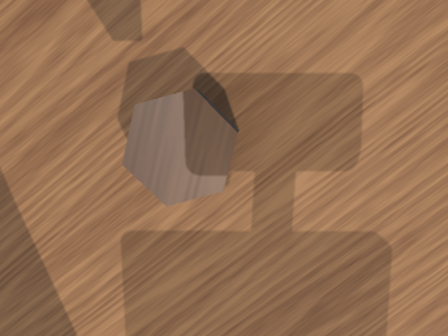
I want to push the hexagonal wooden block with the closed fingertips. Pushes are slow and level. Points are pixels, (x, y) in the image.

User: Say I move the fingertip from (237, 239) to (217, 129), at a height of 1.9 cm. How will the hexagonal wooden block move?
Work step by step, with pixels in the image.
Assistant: In the image, it goes mostly up.
The center of mass is at (183, 146).
The push's line passes right of the center of mass.
Pushing up, right of the center of mass, turns it counterclockwise.
Answer: It slides, and turns counterclockwise by about 45° (seen from above).
